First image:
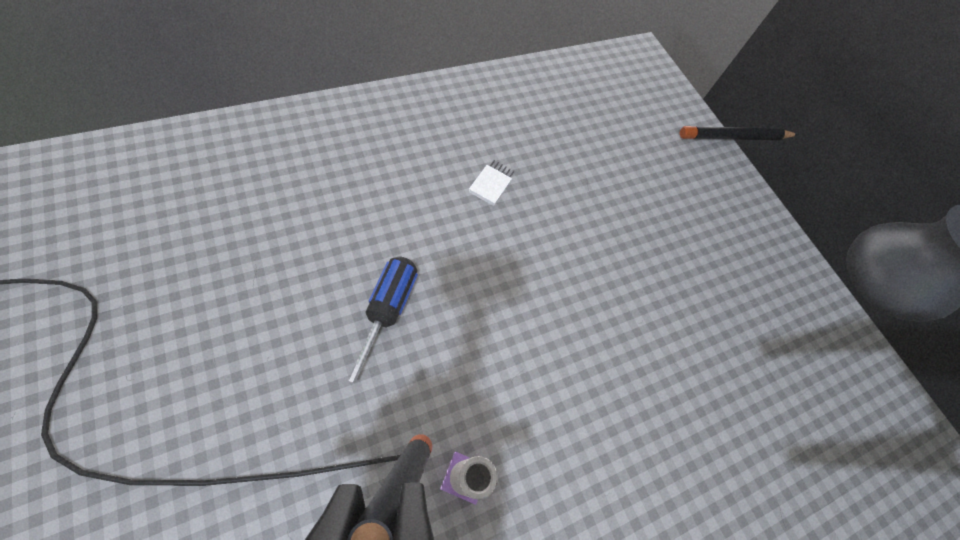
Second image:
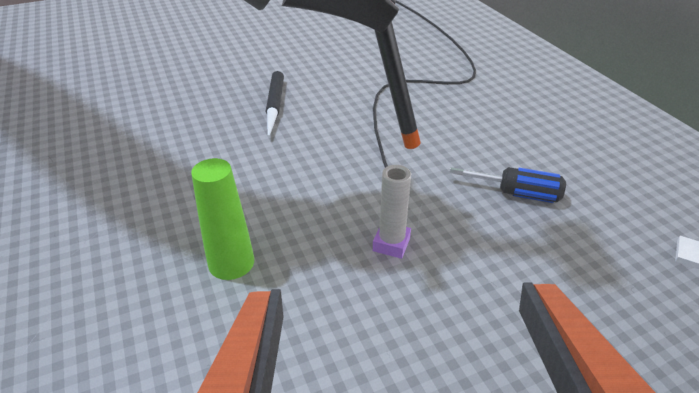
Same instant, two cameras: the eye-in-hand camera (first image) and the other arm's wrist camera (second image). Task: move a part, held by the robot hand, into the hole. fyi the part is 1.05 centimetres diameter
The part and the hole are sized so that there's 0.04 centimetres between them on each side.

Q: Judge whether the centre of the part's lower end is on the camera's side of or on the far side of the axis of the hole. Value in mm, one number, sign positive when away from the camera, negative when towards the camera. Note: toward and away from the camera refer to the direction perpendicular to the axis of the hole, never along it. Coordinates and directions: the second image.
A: +27.5

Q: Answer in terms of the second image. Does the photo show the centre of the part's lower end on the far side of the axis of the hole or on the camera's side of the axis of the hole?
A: Far side

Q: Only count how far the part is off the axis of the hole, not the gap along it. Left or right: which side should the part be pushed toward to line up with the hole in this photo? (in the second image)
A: left

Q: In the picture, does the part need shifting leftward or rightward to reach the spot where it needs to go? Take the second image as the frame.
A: It needs shifting leftward.

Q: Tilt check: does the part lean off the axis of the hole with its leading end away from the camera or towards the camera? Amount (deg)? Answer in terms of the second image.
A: Towards, 5°

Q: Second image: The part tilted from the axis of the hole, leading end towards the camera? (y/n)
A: Yes

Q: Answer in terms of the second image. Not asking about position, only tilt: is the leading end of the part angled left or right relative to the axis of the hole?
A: Right

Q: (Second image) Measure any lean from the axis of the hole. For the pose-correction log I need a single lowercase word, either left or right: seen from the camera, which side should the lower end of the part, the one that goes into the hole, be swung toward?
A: left
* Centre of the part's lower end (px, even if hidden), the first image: (420, 446)
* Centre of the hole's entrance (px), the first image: (478, 477)
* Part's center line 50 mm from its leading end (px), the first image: (402, 480)
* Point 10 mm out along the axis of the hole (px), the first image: (481, 477)
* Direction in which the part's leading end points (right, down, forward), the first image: [-0.01, 0.16, 0.99]
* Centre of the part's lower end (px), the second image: (412, 145)
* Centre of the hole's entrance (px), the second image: (396, 173)
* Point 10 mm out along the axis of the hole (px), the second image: (397, 159)
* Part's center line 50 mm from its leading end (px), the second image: (394, 72)
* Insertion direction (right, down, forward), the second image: [0.00, 0.76, 0.65]
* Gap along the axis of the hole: 1.4 mm
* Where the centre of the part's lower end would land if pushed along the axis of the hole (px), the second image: (412, 147)
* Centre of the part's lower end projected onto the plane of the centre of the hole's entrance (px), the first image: (420, 446)
